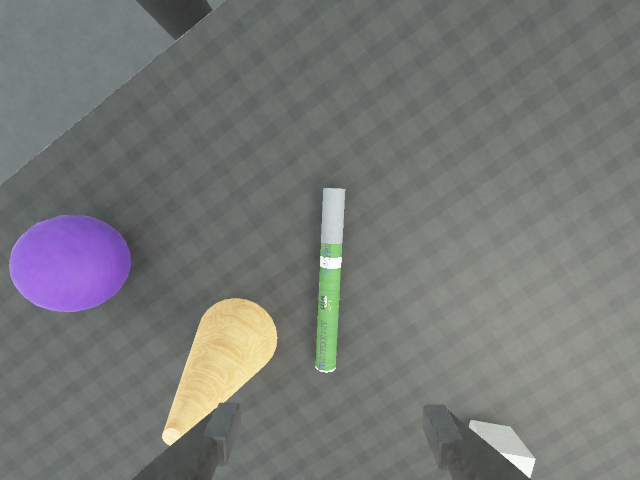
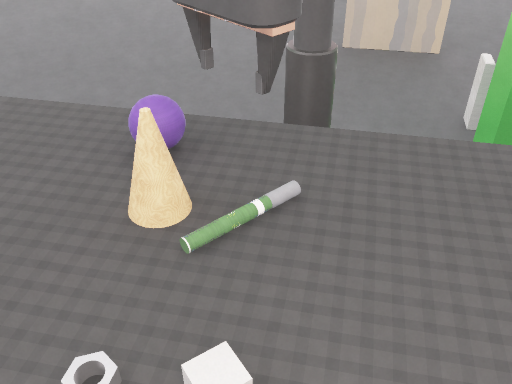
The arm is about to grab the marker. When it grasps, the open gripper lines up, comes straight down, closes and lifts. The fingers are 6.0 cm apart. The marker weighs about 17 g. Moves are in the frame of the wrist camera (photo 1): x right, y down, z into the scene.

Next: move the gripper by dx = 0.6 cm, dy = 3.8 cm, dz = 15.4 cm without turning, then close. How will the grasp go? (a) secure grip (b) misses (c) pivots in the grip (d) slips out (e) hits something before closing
a
